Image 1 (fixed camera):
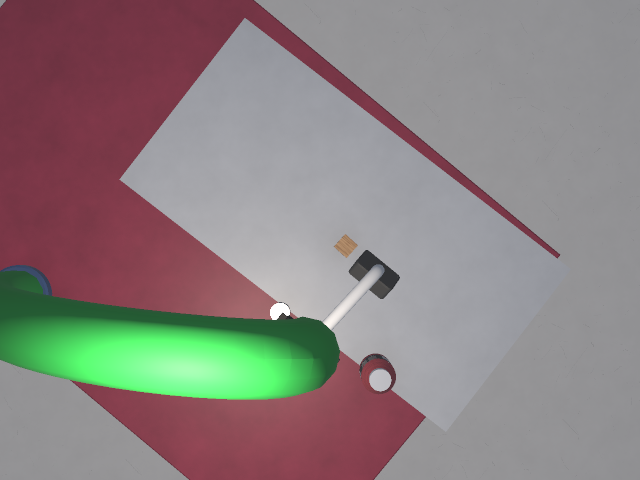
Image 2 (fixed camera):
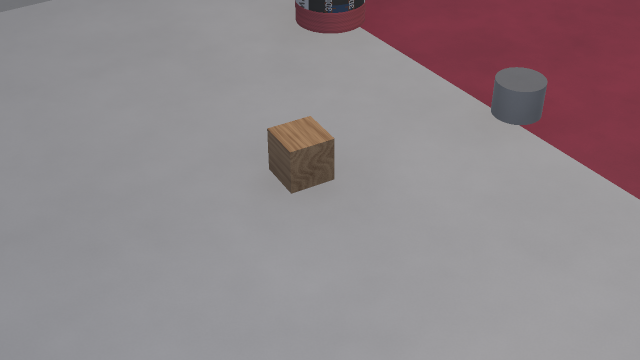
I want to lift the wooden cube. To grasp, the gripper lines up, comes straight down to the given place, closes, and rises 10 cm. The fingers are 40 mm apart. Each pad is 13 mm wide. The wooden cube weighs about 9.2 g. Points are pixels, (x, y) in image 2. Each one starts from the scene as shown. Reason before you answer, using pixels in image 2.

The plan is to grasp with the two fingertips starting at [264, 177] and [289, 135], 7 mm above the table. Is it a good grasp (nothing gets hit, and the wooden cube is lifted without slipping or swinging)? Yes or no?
Way in: clear.
The fingers overlap it by 18 mm from their tips.
They meet a corner or a slope.
That's too steep for friction to hold.
Answer: No

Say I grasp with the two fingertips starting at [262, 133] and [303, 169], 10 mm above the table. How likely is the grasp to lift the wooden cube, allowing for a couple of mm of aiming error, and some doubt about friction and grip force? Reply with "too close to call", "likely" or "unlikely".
Way in: a finger hits the wooden cube at [315, 143].
Answer: unlikely
